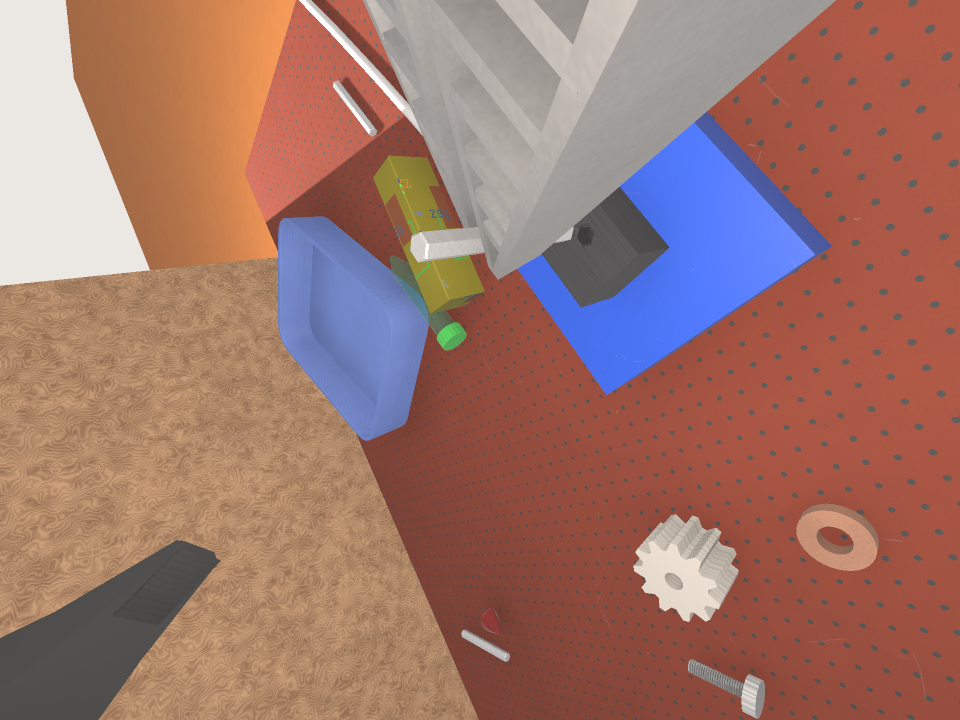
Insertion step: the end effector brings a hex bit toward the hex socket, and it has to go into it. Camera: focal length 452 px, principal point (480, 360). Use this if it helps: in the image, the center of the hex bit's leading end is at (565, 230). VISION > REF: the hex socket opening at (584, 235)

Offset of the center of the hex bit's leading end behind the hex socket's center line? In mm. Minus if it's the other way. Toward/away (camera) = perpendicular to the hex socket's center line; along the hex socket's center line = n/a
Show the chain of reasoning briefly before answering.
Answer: Leading end at (565, 230), hex socket at (584, 235)
Gap along the axis ≈ 27.0 mm
Pushed straight in, it lands at (616, 224)
Its miss has a component of 32.9 px toward the viewer
Scale that way ≈ 2.91 px/mm
Offset = 32.9 / 2.91 = 11.3 mm
Answer: -11.3
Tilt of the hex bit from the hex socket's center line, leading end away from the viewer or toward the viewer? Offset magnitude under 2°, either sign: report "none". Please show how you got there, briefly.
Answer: Leading end at (565, 230)
30 mm back along its center line: (485, 239)
If it were straight, that would be at (485, 239)
The difference has a component of 0.3 px away from the viewer
At about 3.34 px/mm, that's 0.3 / 3.34 = 0.1 mm
Its back end leans asin(0.1 / 30) = 0° that way
Answer: none
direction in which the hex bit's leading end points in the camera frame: [0.70, -0.26, 0.67]
